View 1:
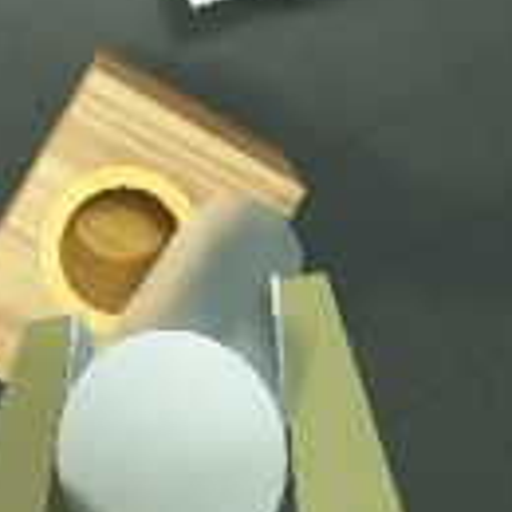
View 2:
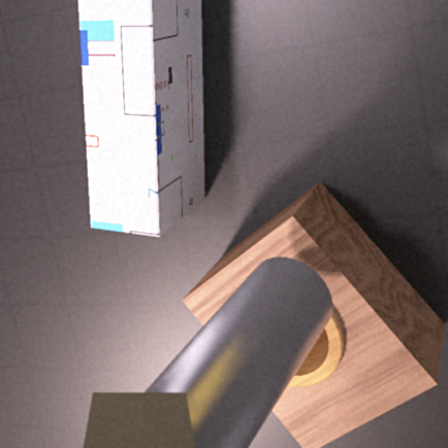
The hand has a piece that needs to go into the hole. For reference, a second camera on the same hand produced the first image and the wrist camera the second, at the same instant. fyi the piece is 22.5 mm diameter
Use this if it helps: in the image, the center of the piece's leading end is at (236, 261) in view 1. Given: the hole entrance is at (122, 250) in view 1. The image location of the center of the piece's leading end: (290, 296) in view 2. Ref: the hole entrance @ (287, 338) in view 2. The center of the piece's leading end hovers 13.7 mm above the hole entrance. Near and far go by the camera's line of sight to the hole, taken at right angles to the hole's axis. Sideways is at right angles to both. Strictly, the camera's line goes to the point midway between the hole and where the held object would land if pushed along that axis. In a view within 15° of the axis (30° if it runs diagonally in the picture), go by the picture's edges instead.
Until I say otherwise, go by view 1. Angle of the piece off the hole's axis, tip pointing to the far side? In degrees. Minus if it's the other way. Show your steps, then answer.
Tip at (236, 261)
50 mm back along its center line: (208, 342)
If it were straight, that would be at (270, 380)
The difference has a component of 43.0 px to the near side
At about 7.98 px/mm, that's 43.0 / 7.98 = 5.4 mm
Its back end leans asin(5.4 / 50) = 6° that way, so its tip points to the far side
Answer: 6
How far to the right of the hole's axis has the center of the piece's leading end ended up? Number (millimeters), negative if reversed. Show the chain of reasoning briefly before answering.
Tip at (236, 261), hole at (122, 250)
Gap along the axis ≈ 13.7 mm
Pushed straight in, it lands at (230, 238)
Its miss has a component of 109.2 px right
Scale that way ≈ 5.42 px/mm
Offset = 109.2 / 5.42 = 20.1 mm
Answer: 20.1
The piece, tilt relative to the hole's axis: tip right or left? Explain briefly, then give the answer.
Tip at (236, 261)
50 mm back along its center line: (208, 342)
If it were straight, that would be at (270, 380)
The difference has a component of 56.7 px left
At about 7.73 px/mm, that's 56.7 / 7.73 = 7.3 mm
Its back end leans asin(7.3 / 50) = 8° that way, so its tip points right
Answer: right
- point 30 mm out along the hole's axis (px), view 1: (119, 307)
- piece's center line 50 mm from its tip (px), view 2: (196, 418)
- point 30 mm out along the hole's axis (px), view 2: (256, 394)
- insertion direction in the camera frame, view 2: [0.44, -0.21, 0.87]
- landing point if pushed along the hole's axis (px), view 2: (302, 275)
